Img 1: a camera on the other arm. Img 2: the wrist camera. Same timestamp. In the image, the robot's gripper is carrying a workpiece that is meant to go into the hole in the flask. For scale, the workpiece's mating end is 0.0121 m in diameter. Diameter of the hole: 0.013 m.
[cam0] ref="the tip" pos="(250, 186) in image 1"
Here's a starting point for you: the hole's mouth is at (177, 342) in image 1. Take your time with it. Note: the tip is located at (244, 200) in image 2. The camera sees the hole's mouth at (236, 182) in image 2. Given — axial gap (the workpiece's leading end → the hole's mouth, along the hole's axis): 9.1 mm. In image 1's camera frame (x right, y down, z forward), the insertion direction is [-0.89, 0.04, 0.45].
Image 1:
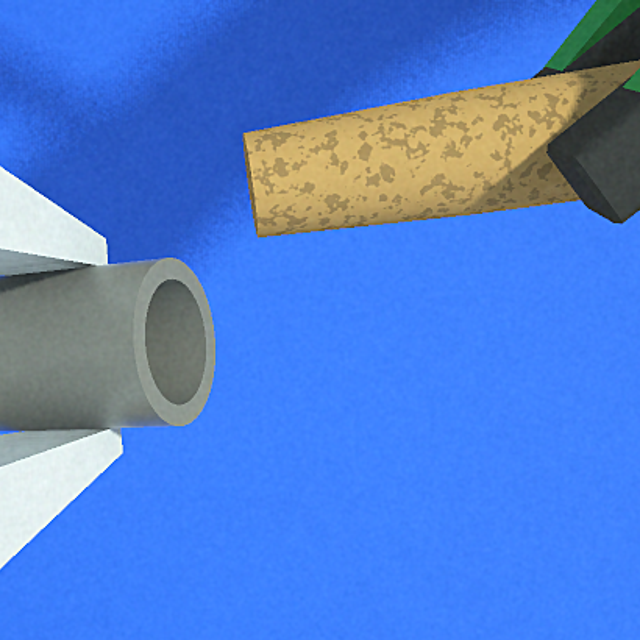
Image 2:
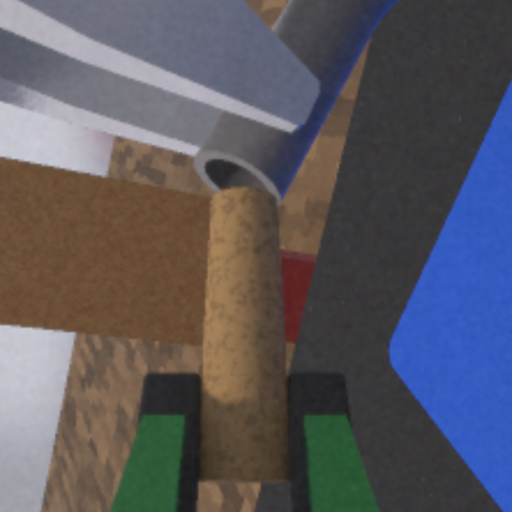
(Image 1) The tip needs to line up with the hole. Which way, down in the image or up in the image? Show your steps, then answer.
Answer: Tip at (250, 186), hole at (177, 342)
Gap along the axis ≈ 9.1 mm
Pushed straight in, it lands at (170, 197)
Its miss has a component of 144.7 px up in the image
Scale that way ≈ 9.78 px/mm
Offset = 144.7 / 9.78 = 14.8 mm
Final answer: Down

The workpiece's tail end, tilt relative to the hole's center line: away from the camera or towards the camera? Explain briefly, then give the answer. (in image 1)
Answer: If it were straight, the workpiece would be seen about 66° from end-on
It's seen about 93° from end-on
Its tail end leans 93 - 66 = 27° away from the camera, so its tip points towards the camera
Final answer: Away

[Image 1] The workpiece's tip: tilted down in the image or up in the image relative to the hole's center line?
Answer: Down
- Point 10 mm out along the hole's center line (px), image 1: (265, 335)
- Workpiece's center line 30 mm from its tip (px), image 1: (550, 140)
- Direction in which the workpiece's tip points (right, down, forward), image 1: [-0.99, 0.15, 0.01]
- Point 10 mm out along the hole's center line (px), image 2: (210, 227)
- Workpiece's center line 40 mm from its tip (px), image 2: (244, 462)
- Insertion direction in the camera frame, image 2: [0.45, -0.82, 0.35]
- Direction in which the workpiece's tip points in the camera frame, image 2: [0.00, -0.95, 0.31]
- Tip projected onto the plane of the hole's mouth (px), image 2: (269, 155)

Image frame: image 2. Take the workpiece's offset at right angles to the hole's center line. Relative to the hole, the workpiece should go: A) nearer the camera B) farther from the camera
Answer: B
